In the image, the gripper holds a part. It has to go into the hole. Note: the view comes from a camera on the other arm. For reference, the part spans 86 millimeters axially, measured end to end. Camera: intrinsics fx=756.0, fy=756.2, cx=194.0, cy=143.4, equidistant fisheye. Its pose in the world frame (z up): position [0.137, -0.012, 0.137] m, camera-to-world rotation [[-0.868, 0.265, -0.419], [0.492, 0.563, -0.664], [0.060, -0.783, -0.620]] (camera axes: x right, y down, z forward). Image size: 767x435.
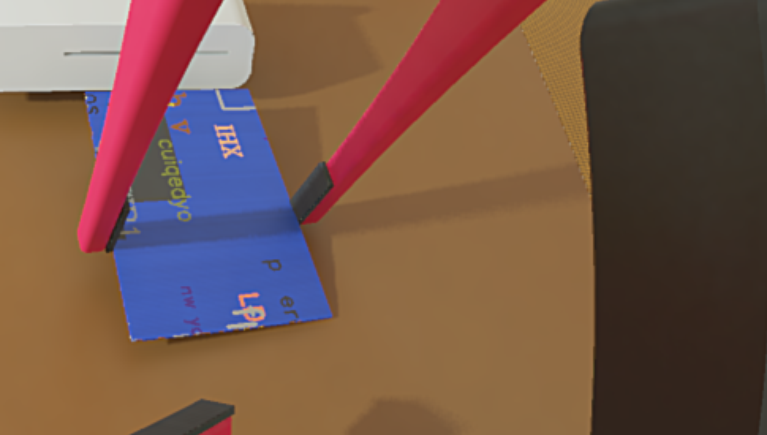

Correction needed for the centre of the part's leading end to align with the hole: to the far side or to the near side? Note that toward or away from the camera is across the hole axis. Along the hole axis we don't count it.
Near side
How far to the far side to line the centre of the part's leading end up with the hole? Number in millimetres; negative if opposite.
-6.6
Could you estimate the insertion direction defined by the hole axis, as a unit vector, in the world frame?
[-0.41, -0.91, 0.00]
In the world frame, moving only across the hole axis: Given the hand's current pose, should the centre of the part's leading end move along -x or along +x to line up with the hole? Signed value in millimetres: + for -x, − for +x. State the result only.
-5.8
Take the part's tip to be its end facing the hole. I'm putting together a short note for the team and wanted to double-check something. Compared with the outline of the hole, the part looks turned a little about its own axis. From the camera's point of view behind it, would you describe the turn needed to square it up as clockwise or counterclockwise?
Counterclockwise
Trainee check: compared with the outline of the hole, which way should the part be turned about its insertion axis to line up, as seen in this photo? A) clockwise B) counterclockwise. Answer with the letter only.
B
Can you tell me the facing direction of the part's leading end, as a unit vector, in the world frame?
[-0.27, -0.95, 0.18]
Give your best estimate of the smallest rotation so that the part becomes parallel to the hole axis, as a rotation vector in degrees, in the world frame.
[9, -4, -8]
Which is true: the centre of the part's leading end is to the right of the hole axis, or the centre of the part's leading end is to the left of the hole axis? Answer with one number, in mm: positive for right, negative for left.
5.5
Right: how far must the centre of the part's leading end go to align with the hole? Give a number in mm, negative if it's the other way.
-5.5
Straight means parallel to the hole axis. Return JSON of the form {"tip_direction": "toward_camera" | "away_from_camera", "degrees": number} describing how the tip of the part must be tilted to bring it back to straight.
{"tip_direction": "away_from_camera", "degrees": 11}
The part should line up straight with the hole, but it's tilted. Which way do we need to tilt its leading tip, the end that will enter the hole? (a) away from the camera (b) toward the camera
a
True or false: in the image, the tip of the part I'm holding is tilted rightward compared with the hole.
False
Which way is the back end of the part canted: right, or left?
It's canted right.
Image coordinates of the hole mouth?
x=147, y=53
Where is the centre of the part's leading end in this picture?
x=168, y=90
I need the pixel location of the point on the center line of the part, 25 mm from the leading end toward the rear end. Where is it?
x=185, y=149
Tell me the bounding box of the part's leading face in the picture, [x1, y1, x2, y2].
[89, 88, 244, 93]
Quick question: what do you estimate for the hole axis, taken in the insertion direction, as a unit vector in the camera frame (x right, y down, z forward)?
[-0.10, -0.62, 0.78]
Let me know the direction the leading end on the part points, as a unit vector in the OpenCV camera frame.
[-0.22, -0.74, 0.63]
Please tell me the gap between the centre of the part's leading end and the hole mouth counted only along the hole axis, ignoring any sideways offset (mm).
13.3
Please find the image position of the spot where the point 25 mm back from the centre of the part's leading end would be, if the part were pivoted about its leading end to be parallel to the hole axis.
x=174, y=139
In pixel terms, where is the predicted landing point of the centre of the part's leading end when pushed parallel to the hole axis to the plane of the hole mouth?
x=165, y=68
